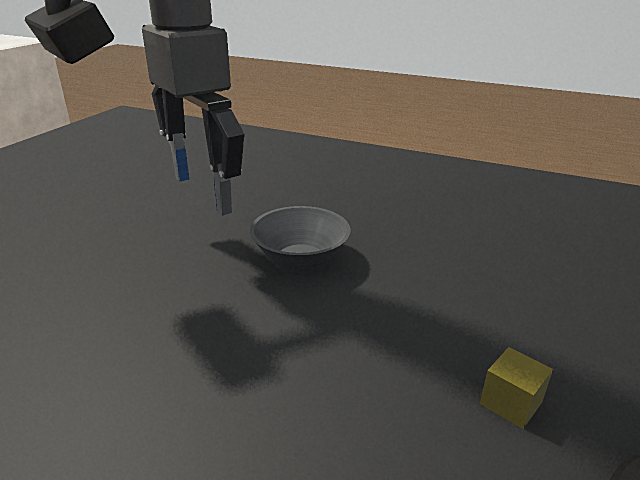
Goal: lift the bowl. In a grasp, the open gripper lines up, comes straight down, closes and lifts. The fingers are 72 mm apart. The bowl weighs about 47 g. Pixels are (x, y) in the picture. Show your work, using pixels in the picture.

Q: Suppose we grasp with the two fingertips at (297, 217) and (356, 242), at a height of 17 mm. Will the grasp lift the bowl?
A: Way in: clear.
The fingers overlap it by 16 mm from their tips.
They meet a corner or a slope.
That's too steep for friction to hold.
Answer: No.
